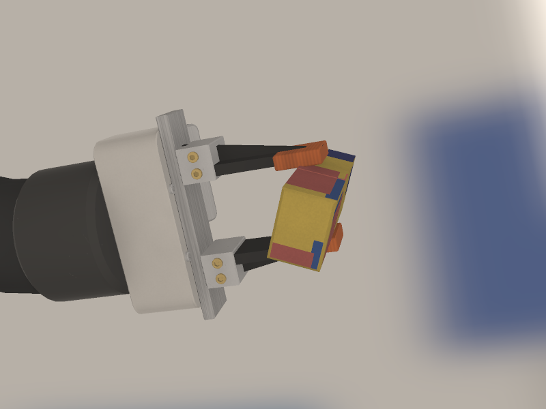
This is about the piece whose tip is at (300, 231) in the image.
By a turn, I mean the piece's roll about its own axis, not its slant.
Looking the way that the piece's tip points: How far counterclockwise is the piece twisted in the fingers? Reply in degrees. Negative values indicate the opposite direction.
24
